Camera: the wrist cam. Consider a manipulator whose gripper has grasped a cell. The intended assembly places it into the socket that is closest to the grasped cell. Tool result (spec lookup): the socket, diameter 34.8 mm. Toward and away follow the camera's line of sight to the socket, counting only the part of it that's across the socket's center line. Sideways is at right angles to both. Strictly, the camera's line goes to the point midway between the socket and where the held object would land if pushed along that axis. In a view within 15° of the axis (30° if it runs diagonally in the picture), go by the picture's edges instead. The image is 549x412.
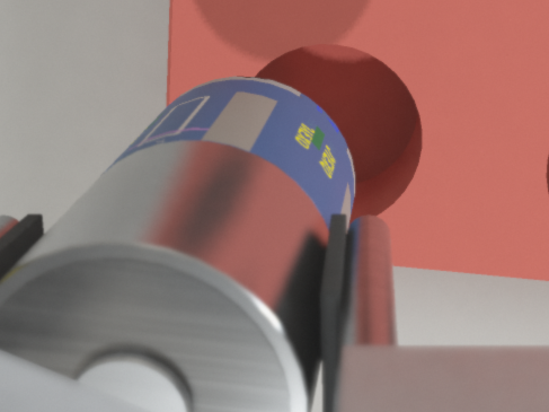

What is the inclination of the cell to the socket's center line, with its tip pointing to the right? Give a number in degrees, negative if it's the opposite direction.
1
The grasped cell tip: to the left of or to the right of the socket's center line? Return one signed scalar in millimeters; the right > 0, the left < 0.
-10.0
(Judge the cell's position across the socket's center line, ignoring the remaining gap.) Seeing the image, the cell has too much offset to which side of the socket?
The left
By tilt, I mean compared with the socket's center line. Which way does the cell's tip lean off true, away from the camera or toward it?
Toward
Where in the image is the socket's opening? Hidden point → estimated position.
(327, 138)
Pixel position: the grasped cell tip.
(248, 180)
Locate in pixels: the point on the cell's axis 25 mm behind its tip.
(213, 247)
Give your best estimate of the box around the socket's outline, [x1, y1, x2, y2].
[233, 44, 422, 228]
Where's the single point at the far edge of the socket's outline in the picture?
(296, 222)
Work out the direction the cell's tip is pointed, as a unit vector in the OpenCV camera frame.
[0.06, -0.35, 0.94]
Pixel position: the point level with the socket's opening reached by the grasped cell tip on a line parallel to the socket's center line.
(271, 134)
